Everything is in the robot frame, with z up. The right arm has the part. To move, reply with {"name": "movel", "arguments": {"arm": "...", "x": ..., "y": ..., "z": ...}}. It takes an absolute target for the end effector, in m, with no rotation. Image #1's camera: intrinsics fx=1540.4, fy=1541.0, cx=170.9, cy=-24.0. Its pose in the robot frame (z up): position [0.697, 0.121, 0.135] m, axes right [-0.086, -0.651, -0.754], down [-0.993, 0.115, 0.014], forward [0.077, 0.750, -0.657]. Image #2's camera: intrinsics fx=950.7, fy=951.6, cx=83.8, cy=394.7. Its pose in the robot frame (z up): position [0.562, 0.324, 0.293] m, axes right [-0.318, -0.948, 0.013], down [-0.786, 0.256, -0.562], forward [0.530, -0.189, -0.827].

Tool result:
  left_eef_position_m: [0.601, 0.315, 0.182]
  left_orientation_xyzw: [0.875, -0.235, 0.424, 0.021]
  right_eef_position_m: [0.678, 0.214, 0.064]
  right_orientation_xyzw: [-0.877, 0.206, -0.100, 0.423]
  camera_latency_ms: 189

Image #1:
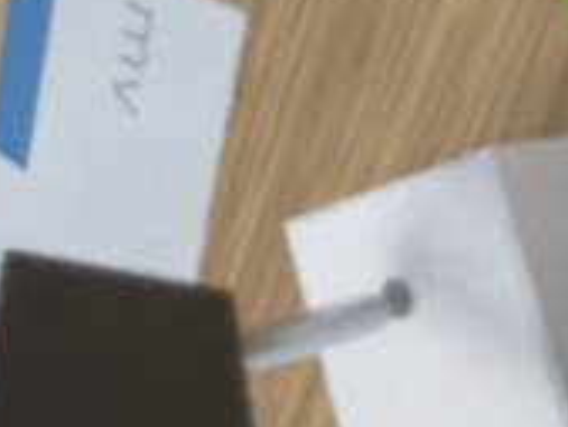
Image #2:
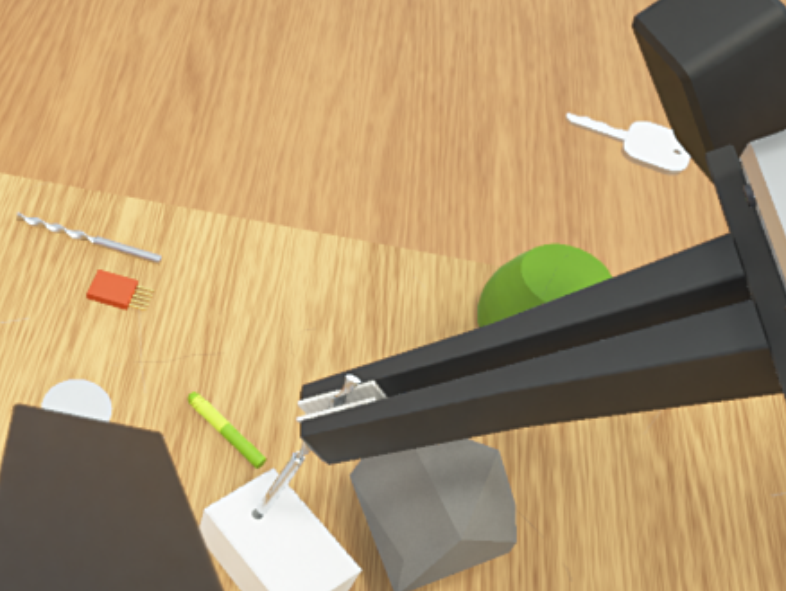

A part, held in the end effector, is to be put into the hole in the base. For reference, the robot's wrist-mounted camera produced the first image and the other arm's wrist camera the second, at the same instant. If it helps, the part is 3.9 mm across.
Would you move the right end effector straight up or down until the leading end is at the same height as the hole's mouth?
{"name": "movel", "arguments": {"arm": "right", "x": 0.678, "y": 0.214, "z": 0.060}}

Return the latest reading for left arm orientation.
[0.875, -0.235, 0.424, 0.021]

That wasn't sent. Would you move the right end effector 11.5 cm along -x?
{"name": "movel", "arguments": {"arm": "right", "x": 0.563, "y": 0.214, "z": 0.064}}
